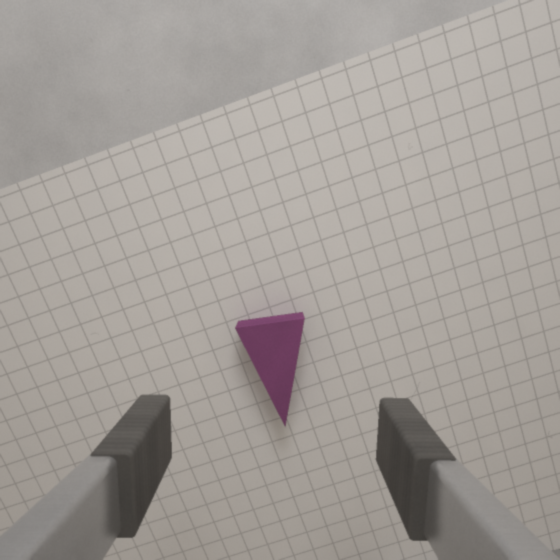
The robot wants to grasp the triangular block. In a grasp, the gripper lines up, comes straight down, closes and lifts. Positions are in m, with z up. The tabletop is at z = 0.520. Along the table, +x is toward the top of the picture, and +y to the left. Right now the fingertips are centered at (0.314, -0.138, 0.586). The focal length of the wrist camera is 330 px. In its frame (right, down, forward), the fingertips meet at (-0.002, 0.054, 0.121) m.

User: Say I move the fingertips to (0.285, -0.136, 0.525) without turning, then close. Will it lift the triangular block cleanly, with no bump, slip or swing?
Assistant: Yes

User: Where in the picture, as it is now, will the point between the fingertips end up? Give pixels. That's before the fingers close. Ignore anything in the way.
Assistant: (272, 411)

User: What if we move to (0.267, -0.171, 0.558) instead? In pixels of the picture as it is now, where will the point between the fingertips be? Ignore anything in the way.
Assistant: (344, 486)

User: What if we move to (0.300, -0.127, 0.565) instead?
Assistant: (250, 429)
